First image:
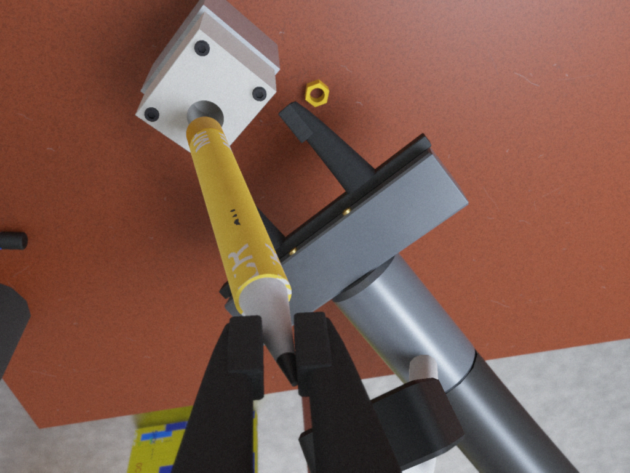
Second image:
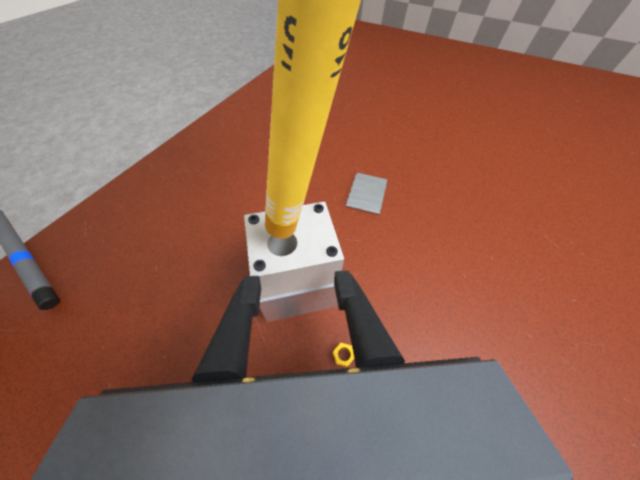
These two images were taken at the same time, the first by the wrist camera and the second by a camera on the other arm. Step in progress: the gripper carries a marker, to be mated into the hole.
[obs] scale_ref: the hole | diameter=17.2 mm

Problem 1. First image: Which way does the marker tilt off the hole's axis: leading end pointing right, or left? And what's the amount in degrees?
12° left

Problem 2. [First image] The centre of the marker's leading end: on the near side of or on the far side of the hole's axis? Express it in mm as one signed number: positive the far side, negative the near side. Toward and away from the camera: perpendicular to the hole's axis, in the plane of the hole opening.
-0.4

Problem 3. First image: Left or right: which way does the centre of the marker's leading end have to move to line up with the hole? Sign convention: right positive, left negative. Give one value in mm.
-0.7

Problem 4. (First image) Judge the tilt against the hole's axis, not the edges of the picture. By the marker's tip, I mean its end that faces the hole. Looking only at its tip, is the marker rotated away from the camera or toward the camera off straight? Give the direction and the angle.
Away from the camera, 5°

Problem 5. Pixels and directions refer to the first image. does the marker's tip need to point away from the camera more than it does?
no

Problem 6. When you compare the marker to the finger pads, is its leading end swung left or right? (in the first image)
Left

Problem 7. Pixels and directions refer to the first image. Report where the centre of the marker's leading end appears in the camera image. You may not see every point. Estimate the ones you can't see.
(204, 133)

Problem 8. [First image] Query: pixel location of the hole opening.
(205, 117)

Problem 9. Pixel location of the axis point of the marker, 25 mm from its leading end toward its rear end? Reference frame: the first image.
(213, 157)

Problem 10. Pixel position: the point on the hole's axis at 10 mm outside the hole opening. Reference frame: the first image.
(203, 127)

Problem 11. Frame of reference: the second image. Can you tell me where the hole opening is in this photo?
(282, 243)

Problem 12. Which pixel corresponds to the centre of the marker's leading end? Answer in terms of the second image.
(280, 225)

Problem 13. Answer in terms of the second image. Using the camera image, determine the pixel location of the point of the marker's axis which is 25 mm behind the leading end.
(285, 196)

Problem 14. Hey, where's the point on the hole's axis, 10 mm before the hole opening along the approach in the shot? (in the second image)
(280, 232)

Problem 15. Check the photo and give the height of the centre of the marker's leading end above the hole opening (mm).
16.9

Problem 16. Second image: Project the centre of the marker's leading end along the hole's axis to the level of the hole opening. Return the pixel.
(283, 243)

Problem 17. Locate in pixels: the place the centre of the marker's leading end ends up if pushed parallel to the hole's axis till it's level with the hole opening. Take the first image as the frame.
(207, 117)
